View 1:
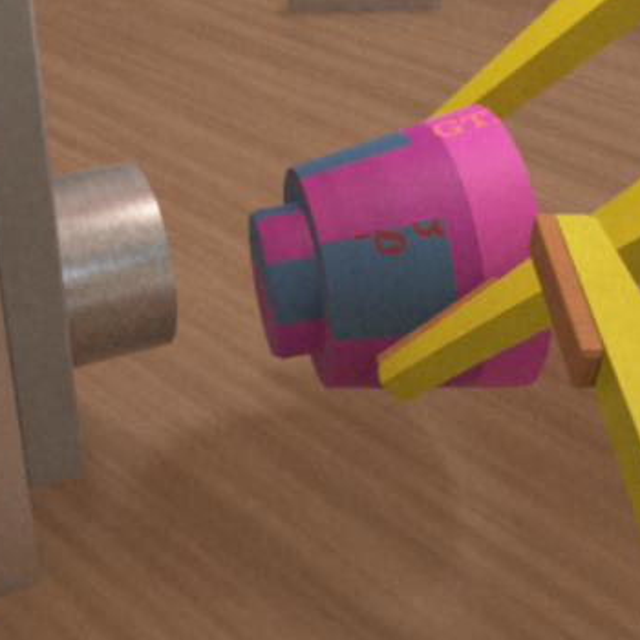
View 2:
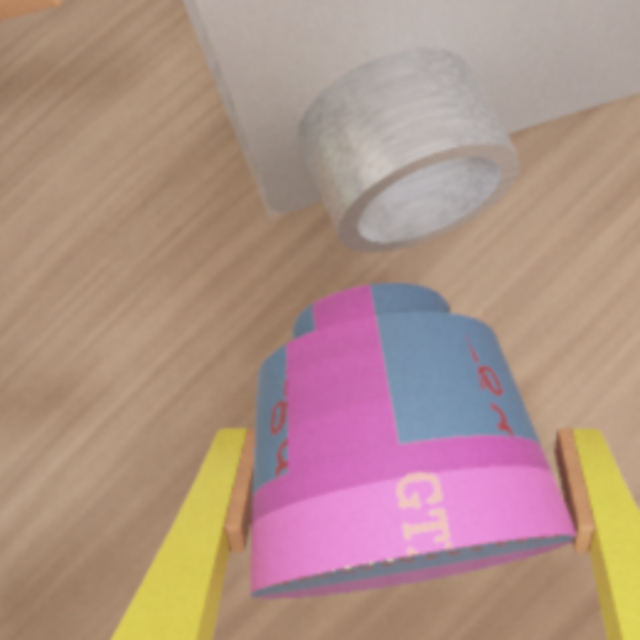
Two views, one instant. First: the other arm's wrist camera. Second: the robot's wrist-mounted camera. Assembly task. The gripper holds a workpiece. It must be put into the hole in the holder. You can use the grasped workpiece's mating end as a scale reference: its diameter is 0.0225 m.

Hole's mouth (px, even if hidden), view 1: x=146, y=253
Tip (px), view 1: x=262, y=285
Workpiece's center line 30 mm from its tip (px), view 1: x=456, y=251
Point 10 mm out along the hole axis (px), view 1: x=206, y=239
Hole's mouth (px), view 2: x=430, y=201
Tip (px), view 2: x=370, y=317
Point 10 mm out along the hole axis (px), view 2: x=457, y=259
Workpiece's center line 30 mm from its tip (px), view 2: x=406, y=527
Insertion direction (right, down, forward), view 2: [-0.38, -0.91, 0.18]
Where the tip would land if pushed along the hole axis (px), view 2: x=336, y=237
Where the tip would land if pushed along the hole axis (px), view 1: x=177, y=305

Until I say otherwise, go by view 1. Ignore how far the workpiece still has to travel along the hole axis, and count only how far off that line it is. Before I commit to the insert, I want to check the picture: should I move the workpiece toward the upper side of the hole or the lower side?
Move it toward the upper side in the picture.

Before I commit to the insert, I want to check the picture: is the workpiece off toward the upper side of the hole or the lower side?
It's off toward the lower side in the picture.

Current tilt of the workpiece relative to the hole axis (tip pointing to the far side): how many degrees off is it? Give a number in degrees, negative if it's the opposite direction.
12

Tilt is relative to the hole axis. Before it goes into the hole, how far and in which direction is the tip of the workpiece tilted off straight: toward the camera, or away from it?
12° away from the camera

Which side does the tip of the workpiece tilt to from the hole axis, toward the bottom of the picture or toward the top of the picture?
Up

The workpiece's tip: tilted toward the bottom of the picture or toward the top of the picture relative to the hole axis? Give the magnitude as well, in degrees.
Up, 3 degrees

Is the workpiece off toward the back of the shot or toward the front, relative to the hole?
Toward the front

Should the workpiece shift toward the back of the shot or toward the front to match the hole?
Toward the back
